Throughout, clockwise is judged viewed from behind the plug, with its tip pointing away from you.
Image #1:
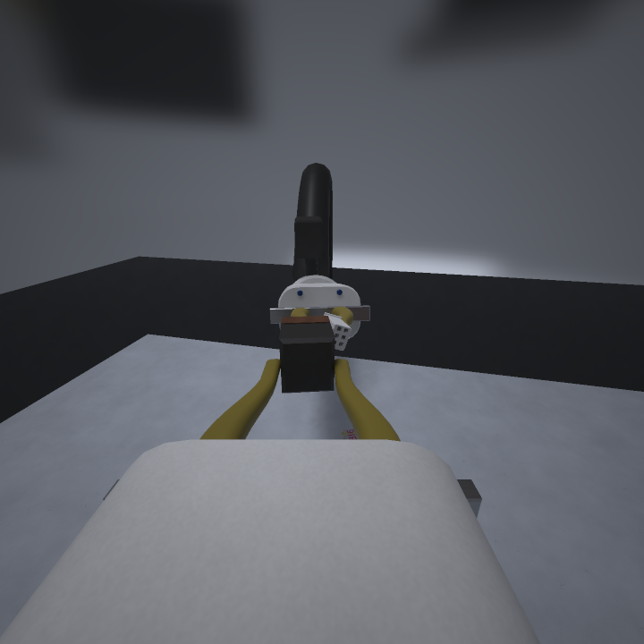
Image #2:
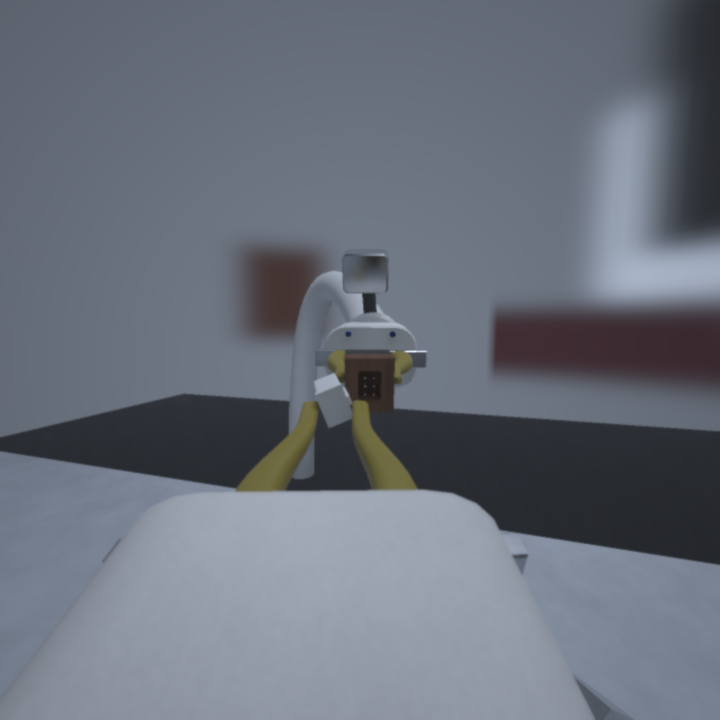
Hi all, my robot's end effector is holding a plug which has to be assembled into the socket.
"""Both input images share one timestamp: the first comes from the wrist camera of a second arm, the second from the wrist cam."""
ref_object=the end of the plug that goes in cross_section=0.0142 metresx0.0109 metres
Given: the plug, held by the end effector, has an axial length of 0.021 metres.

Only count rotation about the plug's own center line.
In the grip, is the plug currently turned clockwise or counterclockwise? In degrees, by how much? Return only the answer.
counterclockwise, 20°
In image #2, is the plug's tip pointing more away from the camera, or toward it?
away
